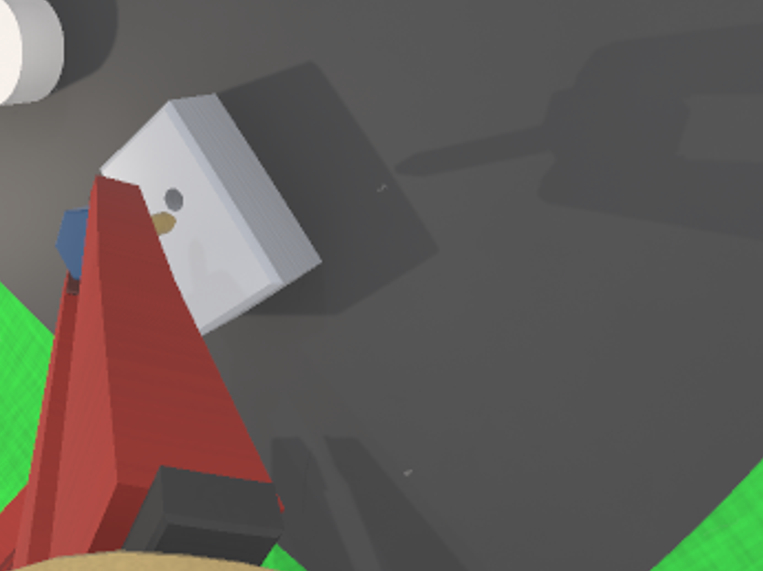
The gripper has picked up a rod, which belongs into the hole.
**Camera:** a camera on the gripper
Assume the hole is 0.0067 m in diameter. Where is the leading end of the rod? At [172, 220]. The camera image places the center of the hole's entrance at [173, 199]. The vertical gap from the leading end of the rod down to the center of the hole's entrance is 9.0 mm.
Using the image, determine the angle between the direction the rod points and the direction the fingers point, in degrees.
42
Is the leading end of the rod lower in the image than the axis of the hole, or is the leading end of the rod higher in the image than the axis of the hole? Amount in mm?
5.2 mm lower
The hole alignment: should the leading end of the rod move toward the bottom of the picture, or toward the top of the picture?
Up
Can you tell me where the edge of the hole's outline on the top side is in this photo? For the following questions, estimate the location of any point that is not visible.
[170, 188]
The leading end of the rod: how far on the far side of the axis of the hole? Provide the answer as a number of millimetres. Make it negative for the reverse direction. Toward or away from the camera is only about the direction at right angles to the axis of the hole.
-4.9
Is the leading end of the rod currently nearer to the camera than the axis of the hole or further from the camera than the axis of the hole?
Nearer
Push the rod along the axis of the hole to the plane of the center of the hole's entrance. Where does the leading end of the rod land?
[192, 213]
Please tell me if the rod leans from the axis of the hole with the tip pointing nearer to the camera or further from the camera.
Further
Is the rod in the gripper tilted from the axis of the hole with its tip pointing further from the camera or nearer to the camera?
Further
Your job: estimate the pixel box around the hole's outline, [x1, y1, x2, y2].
[164, 188, 183, 211]
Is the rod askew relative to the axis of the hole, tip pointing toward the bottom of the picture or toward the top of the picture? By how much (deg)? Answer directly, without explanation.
1° down
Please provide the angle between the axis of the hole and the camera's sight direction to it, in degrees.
40
